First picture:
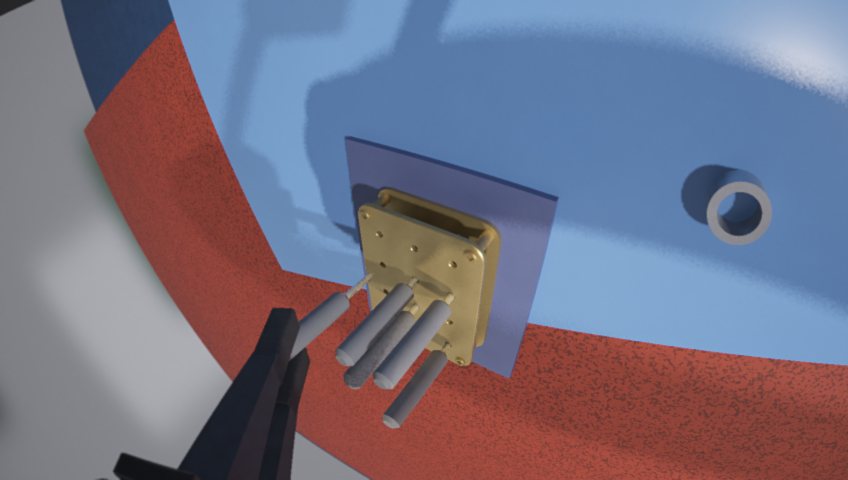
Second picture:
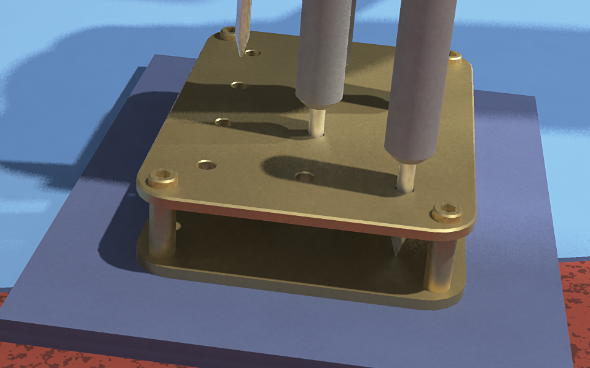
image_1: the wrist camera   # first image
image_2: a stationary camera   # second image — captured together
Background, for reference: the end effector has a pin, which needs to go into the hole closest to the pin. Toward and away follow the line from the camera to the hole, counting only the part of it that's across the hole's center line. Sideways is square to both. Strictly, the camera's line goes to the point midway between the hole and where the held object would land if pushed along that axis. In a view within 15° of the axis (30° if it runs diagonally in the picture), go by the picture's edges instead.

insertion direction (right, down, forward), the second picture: [-0.07, 0.87, 0.49]
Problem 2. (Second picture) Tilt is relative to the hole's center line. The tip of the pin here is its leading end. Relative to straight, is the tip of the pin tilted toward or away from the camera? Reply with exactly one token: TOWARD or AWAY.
TOWARD
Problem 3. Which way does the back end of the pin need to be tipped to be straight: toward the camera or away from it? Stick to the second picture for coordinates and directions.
The back end needs to be tipped toward the camera.
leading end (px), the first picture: (374, 273)
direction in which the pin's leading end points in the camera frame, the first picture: [0.53, -0.46, 0.71]
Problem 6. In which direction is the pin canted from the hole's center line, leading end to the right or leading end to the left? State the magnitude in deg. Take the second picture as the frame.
left, 1°
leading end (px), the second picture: (240, 56)
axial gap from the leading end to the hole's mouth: 7 mm
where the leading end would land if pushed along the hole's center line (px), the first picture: (382, 264)
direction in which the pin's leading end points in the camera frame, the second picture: [-0.08, 0.92, 0.39]
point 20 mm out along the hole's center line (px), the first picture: (356, 290)
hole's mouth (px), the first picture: (382, 264)
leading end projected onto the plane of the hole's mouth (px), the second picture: (239, 85)
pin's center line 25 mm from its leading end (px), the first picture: (339, 302)
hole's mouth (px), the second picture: (239, 85)
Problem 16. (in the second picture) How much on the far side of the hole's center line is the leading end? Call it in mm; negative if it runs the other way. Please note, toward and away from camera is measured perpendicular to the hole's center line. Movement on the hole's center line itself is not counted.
0
